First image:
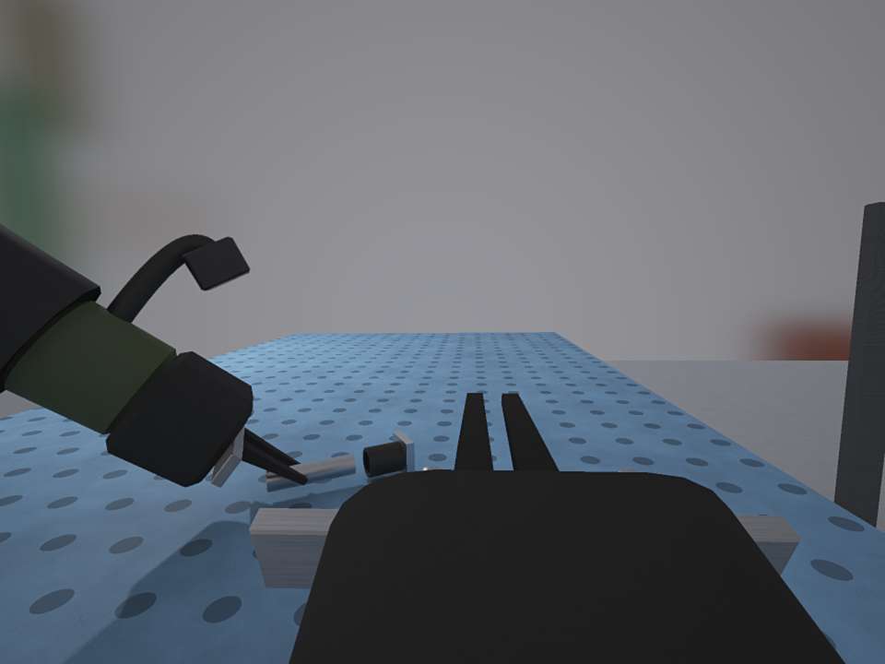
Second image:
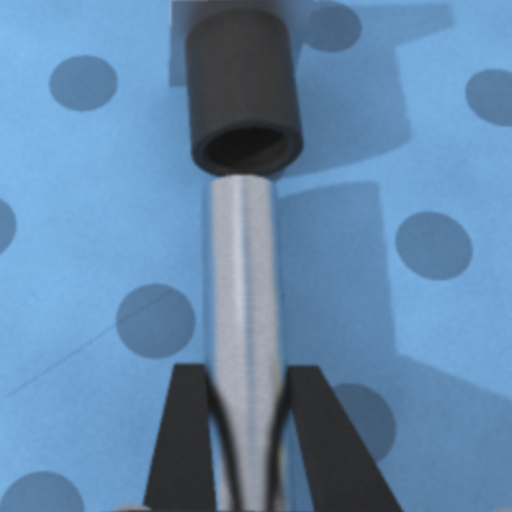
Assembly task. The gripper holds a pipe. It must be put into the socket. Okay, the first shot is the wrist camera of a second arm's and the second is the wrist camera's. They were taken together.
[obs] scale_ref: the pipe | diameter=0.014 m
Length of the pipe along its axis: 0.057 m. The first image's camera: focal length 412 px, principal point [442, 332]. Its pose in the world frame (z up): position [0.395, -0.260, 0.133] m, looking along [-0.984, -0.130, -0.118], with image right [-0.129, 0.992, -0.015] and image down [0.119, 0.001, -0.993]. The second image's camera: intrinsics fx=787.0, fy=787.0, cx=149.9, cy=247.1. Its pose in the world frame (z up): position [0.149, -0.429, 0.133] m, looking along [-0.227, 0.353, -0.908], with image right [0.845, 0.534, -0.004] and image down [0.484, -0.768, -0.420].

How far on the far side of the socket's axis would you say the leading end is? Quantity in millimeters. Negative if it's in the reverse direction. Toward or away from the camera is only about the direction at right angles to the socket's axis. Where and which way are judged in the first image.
2.1

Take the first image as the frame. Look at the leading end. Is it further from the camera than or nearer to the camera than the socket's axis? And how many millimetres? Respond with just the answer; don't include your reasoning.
Further, 2.1 mm

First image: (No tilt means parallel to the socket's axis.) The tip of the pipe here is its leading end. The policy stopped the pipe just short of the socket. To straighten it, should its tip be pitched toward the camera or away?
Its tip should be pitched away from the camera.
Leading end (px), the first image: [353, 463]
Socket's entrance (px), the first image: [366, 462]
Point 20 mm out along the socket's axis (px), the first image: [338, 468]
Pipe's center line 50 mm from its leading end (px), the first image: [278, 479]
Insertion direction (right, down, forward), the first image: [0.89, -0.07, 0.45]
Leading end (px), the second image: [239, 193]
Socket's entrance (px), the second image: [247, 152]
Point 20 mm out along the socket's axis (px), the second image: [257, 248]
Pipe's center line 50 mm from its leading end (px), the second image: [249, 473]
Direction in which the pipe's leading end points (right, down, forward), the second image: [0.01, -0.91, 0.41]
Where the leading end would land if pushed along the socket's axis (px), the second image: [235, 152]
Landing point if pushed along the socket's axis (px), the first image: [365, 461]
